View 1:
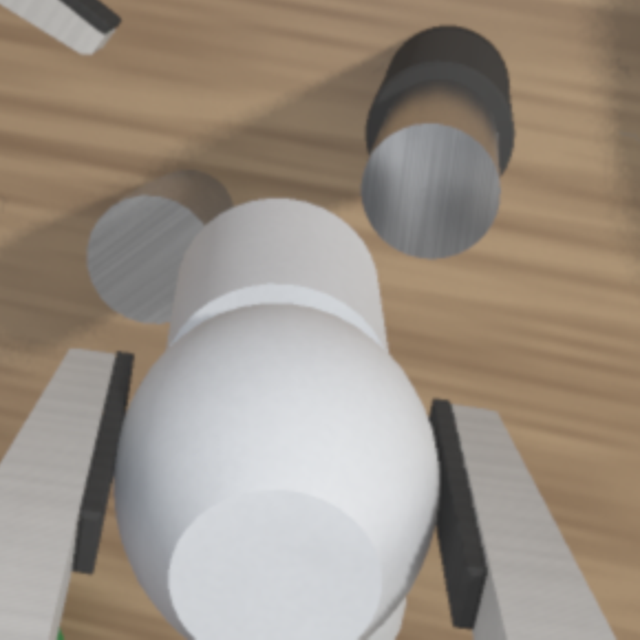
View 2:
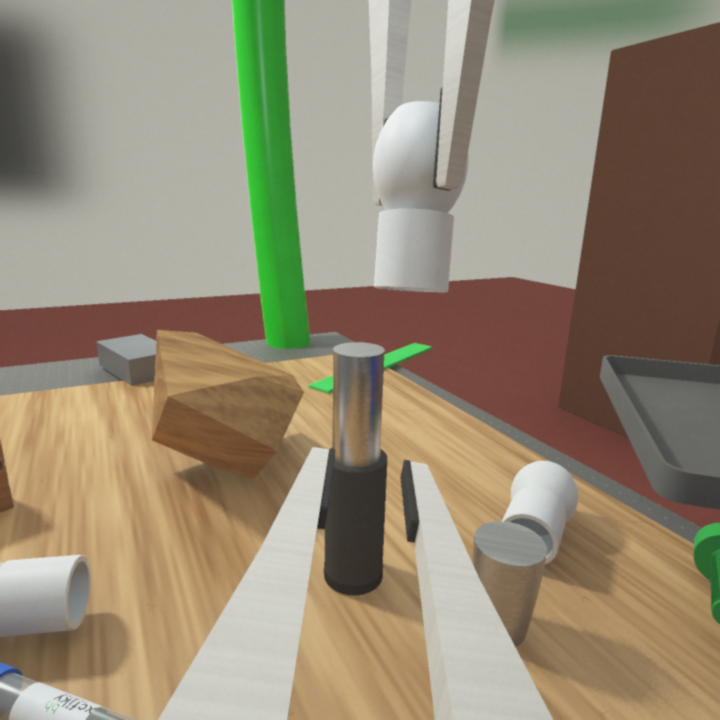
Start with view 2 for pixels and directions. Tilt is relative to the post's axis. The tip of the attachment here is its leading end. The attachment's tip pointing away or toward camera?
toward
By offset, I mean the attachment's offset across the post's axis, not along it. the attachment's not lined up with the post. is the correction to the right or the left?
to the left
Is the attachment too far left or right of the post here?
right
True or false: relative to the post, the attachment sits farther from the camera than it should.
False
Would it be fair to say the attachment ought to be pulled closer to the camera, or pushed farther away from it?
pushed
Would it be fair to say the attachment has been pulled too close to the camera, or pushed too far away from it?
pulled
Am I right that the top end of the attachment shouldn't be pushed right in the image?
Yes
